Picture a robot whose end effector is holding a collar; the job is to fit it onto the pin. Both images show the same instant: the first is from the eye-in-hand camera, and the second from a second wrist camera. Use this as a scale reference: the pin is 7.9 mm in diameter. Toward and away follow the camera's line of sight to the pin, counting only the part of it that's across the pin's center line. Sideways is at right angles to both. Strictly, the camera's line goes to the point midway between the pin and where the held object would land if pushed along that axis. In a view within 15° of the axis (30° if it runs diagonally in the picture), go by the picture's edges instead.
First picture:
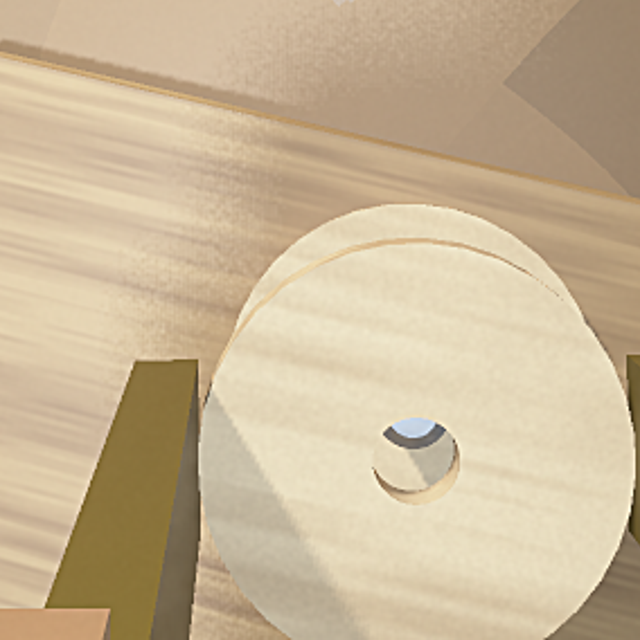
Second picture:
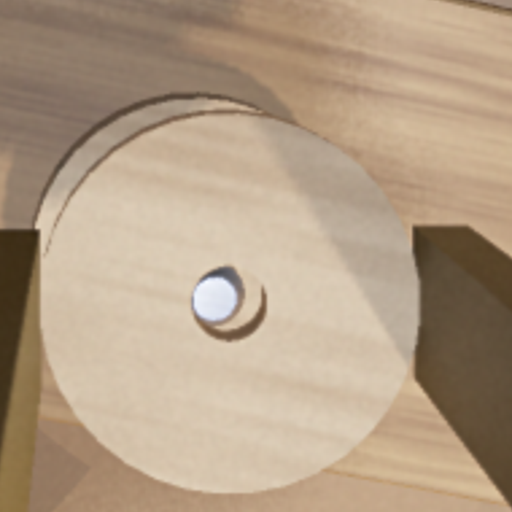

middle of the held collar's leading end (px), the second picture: (225, 293)
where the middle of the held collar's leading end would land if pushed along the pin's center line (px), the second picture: (216, 277)
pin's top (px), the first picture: (412, 412)
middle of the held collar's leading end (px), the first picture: (411, 448)
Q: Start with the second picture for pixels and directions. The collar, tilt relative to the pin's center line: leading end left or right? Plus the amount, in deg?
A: 2° right
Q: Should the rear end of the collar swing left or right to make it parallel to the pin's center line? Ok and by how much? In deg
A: 2° right
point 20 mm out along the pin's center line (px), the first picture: (415, 450)
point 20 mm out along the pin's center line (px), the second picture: (251, 370)
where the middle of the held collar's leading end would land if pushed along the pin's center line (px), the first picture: (410, 438)
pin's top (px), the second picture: (214, 299)
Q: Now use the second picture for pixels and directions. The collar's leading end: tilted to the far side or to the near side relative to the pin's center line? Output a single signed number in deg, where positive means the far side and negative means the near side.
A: 7
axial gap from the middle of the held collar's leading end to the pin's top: 5.2 mm
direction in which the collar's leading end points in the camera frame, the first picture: [0.01, 0.00, 1.00]
